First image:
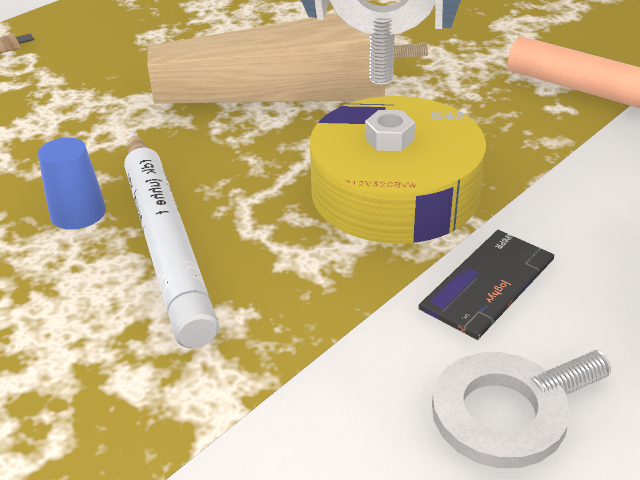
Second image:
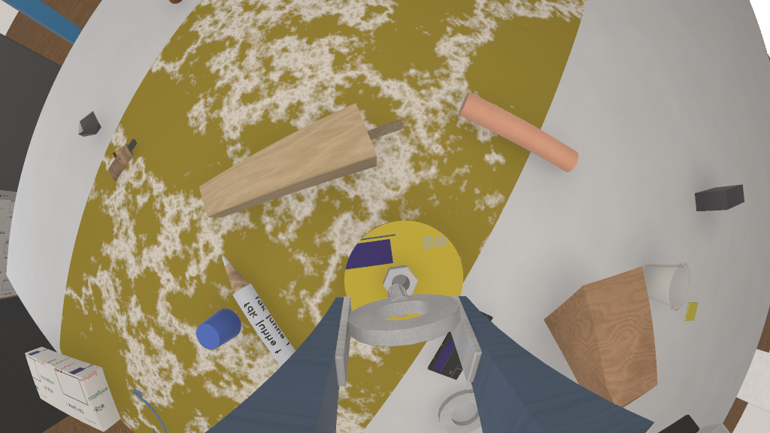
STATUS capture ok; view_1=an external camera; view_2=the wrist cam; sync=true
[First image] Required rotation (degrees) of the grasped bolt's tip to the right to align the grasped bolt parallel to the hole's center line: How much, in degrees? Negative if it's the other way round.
0
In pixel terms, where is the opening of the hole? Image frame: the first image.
(390, 120)
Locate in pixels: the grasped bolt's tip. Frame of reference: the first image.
(381, 79)
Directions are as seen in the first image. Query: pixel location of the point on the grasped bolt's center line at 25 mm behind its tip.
(383, 6)
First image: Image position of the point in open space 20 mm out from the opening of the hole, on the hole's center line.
(391, 67)
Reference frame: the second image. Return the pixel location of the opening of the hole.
(400, 283)
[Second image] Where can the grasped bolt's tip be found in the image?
(396, 292)
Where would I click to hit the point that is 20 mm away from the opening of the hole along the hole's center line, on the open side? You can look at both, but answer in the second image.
(405, 293)
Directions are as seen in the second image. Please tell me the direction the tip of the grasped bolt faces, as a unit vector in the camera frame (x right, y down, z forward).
[-0.03, 0.02, 1.00]
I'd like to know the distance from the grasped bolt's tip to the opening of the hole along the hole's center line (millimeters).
15.9 mm
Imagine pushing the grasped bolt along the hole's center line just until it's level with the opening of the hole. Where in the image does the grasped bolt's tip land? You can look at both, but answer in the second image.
(394, 285)
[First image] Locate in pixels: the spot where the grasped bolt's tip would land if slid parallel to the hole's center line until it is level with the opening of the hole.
(380, 120)
